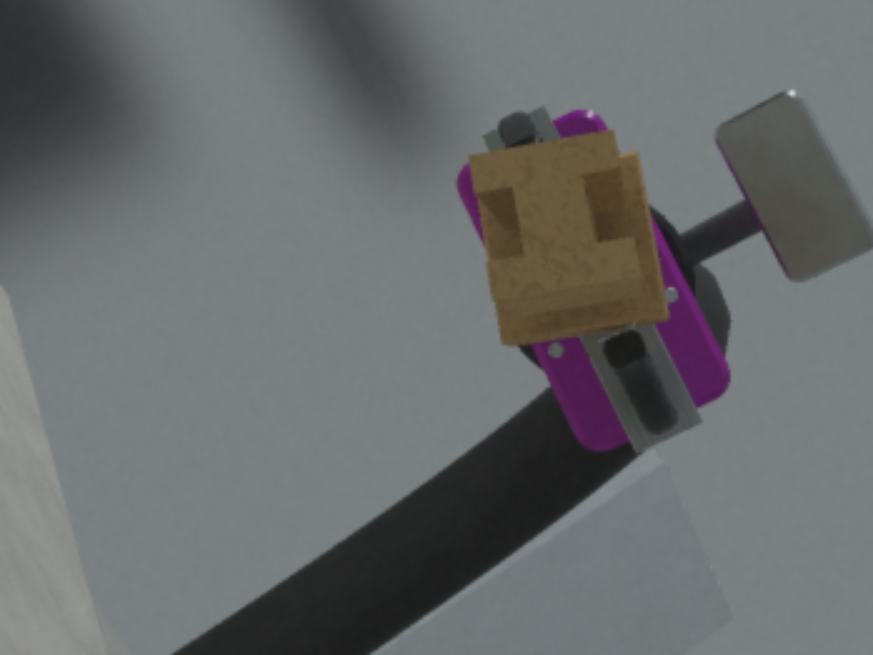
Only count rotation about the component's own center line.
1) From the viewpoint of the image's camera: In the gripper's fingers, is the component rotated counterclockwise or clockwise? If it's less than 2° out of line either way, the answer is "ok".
clockwise
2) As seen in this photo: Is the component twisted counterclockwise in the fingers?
no
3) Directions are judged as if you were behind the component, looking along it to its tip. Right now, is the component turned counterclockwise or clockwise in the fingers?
counterclockwise
